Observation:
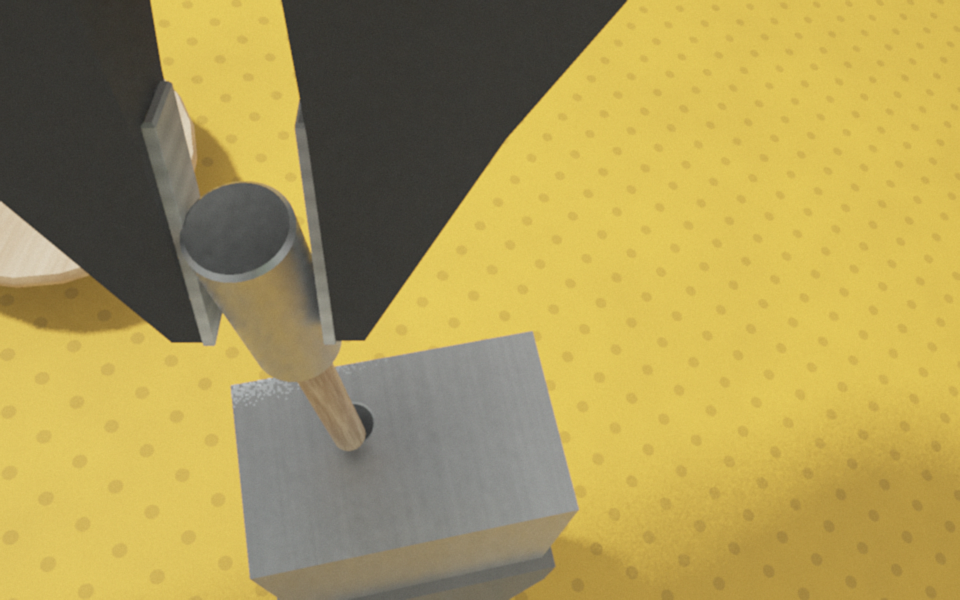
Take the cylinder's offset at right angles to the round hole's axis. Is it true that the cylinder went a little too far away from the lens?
No

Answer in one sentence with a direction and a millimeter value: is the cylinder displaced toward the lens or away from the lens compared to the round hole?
It is displaced 3 mm toward the lens.

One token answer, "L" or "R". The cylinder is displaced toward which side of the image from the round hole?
L

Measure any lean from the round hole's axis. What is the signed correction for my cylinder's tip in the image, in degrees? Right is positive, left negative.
-4°
